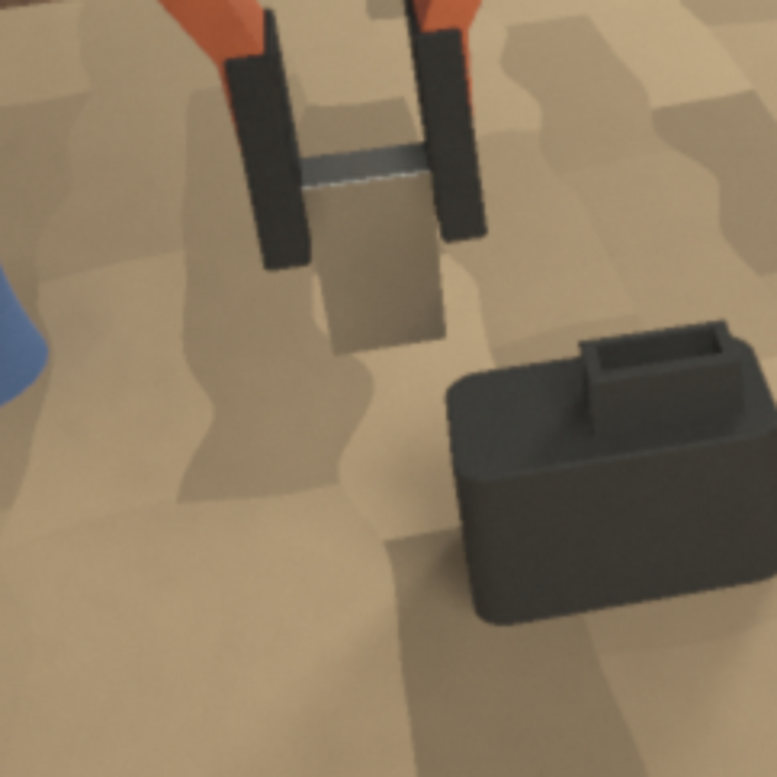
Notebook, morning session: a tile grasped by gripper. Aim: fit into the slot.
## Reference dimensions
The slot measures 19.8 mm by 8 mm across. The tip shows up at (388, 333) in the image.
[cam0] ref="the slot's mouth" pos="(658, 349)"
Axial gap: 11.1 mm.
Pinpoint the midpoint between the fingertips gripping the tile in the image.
(373, 224)
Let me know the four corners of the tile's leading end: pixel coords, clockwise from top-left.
(330, 326), (442, 309), (447, 339), (333, 356)
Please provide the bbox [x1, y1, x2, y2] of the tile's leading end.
[330, 309, 447, 356]
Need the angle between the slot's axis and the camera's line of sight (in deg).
58°
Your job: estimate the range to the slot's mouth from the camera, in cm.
28.4 cm
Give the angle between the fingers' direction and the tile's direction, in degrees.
26°
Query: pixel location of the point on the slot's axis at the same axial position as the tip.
(653, 290)
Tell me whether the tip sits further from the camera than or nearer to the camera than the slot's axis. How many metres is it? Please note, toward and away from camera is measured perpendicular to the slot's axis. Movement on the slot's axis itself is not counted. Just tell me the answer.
nearer, 0.0025 m
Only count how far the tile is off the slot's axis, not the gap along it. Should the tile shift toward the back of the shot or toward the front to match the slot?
Toward the back
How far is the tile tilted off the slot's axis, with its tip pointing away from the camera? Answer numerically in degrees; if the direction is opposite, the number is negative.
25
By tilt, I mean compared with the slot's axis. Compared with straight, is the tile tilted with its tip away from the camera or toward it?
It's tilted with its tip away from the camera.
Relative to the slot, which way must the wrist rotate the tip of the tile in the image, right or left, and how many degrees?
Right, 3 degrees
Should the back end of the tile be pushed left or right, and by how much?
Left, 3°
